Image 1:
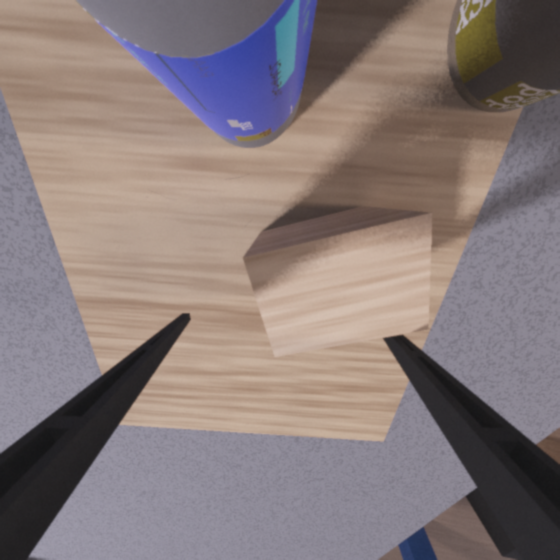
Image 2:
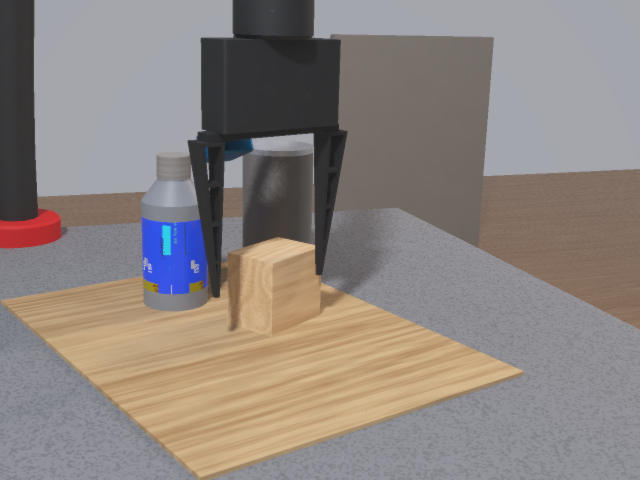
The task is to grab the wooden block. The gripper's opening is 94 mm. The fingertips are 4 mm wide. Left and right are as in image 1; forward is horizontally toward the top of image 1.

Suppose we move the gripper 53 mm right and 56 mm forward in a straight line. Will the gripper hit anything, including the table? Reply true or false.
true
